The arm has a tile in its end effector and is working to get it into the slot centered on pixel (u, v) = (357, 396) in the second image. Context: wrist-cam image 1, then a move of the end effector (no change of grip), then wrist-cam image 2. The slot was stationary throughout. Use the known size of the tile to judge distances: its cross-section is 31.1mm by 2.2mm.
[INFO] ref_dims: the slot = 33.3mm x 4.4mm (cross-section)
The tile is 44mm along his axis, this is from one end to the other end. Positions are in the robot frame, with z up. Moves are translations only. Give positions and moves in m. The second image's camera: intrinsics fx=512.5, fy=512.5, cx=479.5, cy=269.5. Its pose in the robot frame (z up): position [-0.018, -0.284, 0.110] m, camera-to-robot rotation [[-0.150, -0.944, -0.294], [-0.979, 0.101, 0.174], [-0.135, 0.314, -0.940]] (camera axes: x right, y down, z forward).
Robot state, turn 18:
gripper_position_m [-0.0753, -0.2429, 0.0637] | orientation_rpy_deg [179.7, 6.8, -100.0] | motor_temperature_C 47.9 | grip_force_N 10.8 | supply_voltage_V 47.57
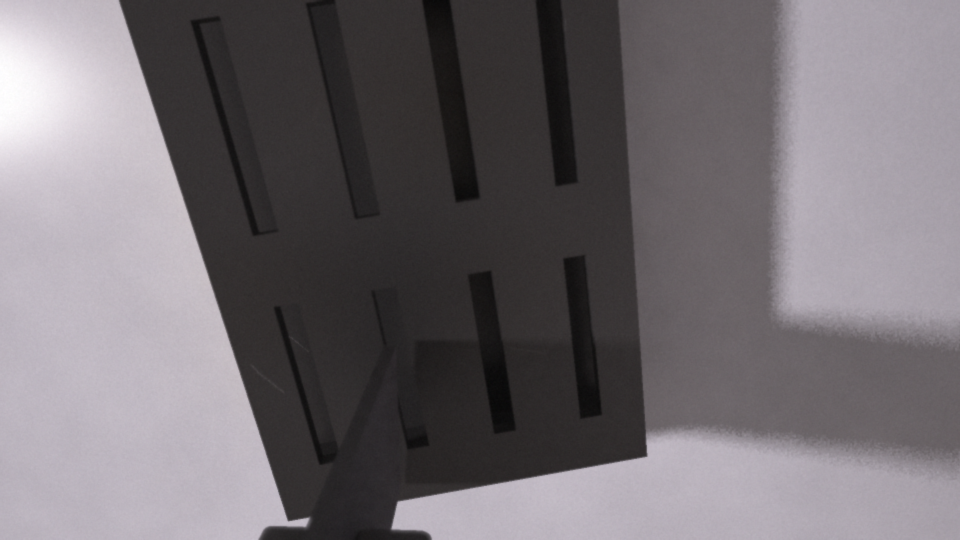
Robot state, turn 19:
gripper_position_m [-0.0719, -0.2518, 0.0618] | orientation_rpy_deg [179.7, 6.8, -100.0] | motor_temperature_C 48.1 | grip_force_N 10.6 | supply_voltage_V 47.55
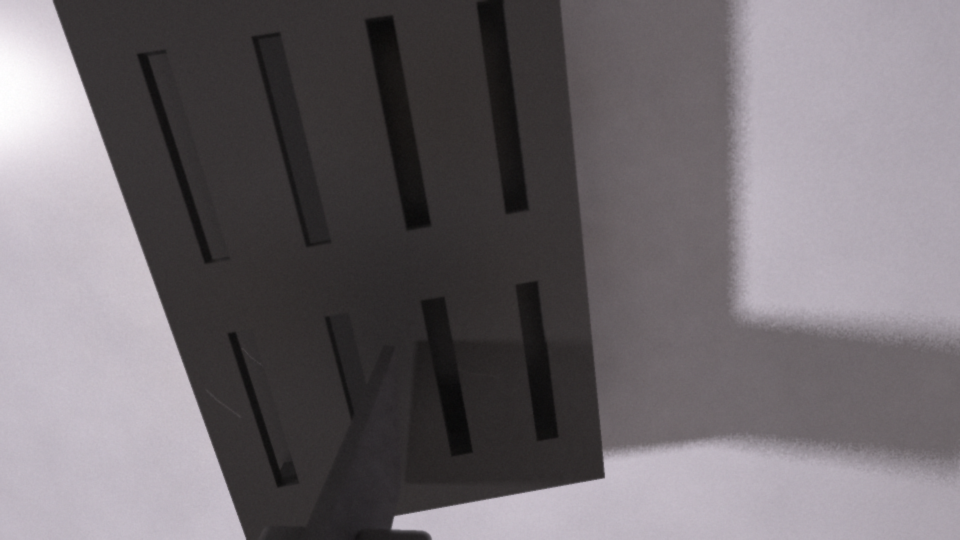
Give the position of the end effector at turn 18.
[-0.0753, -0.2429, 0.0637]

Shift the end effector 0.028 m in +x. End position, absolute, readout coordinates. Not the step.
[-0.0439, -0.2518, 0.0618]
